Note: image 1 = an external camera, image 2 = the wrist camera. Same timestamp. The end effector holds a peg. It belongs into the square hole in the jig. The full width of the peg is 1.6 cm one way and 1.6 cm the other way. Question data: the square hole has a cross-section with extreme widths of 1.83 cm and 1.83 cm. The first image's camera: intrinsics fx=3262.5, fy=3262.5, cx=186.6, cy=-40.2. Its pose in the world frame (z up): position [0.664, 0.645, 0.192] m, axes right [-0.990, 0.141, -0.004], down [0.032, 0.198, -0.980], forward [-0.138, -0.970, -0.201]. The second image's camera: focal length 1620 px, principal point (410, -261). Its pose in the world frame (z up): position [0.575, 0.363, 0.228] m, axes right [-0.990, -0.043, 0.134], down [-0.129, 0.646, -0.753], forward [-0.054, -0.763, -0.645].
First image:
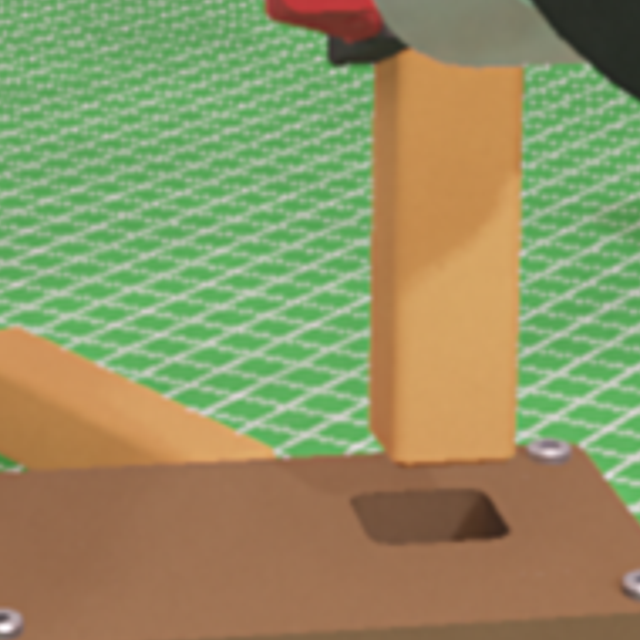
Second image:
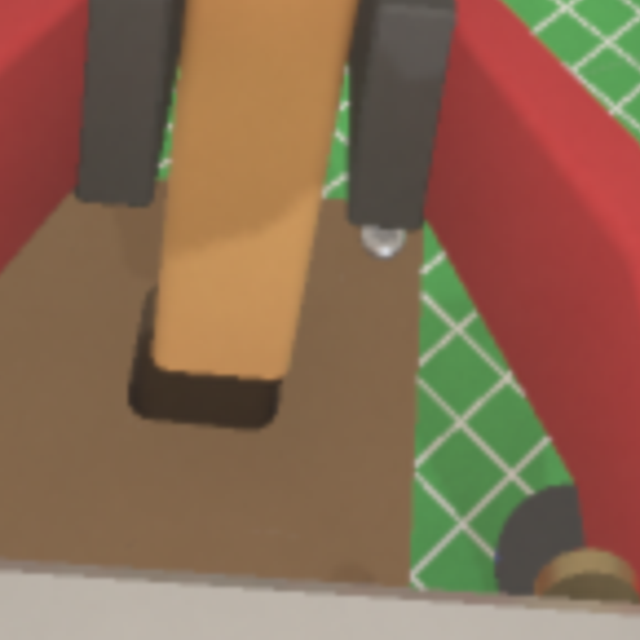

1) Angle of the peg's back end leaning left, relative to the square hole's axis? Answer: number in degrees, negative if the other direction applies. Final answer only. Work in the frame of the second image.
-1
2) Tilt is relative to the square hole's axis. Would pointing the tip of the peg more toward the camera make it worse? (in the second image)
Yes
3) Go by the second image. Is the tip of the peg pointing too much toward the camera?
Yes
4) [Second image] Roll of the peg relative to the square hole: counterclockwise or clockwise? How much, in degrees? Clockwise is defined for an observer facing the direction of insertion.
counterclockwise, 2 deg
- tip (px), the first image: (440, 448)
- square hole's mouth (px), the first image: (429, 515)
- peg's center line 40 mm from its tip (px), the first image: (446, 139)
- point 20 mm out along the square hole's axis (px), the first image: (430, 365)
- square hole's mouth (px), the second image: (209, 353)
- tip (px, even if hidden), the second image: (225, 316)
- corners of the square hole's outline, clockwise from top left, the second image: (148, 278), (291, 294), (276, 433), (122, 417)
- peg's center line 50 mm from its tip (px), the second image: (264, 40)
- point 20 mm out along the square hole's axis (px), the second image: (219, 265)
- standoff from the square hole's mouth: 9.0 mm
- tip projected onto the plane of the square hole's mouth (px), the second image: (221, 355)
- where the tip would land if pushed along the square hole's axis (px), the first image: (440, 515)
